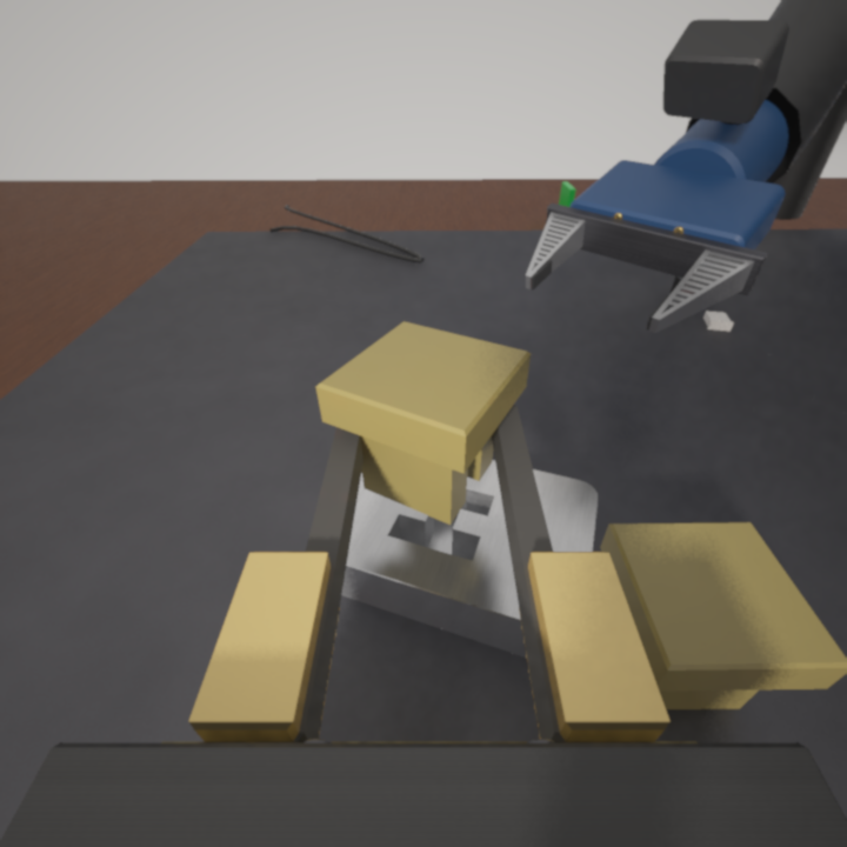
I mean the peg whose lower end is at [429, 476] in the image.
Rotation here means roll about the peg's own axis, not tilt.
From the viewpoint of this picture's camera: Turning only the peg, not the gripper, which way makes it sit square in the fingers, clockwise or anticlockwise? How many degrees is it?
29 deg anticlockwise
